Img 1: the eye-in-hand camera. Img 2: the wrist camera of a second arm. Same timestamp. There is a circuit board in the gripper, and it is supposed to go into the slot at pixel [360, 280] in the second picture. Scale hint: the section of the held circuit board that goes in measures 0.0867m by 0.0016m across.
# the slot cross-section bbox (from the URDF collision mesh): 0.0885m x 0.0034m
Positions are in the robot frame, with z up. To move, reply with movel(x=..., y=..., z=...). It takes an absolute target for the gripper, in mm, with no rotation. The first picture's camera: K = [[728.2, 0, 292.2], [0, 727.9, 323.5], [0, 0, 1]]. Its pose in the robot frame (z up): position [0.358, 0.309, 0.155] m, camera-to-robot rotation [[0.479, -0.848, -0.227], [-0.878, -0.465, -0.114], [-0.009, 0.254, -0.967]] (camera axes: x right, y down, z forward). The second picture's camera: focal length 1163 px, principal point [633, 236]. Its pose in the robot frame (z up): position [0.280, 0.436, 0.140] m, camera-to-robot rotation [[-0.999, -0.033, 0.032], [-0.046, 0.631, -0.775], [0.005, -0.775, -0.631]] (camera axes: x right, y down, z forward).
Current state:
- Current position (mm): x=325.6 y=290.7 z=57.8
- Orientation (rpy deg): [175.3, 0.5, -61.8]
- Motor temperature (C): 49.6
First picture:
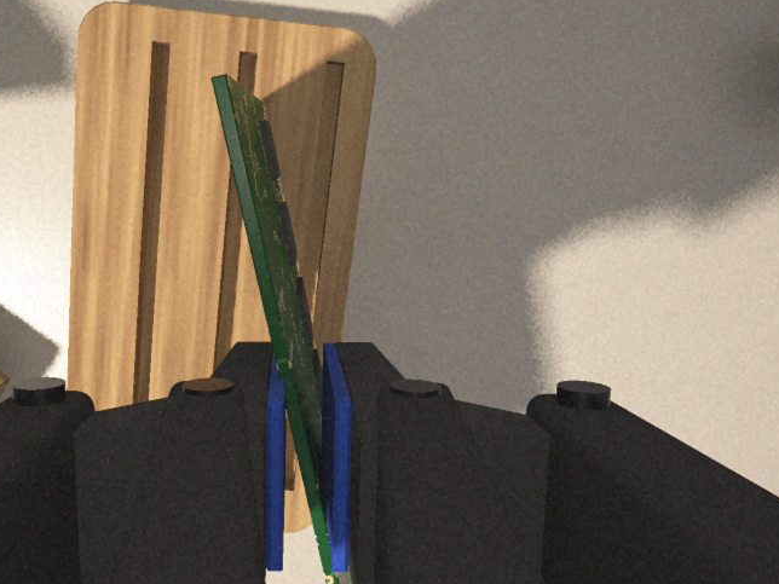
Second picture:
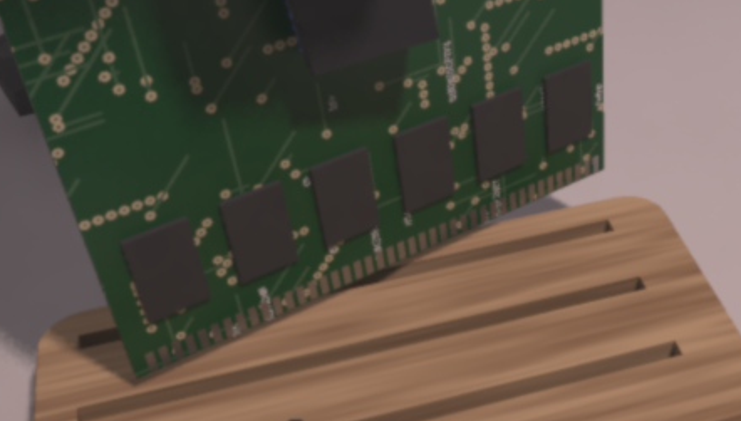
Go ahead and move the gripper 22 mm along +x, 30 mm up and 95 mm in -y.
movel(x=347.6, y=195.7, z=87.8)
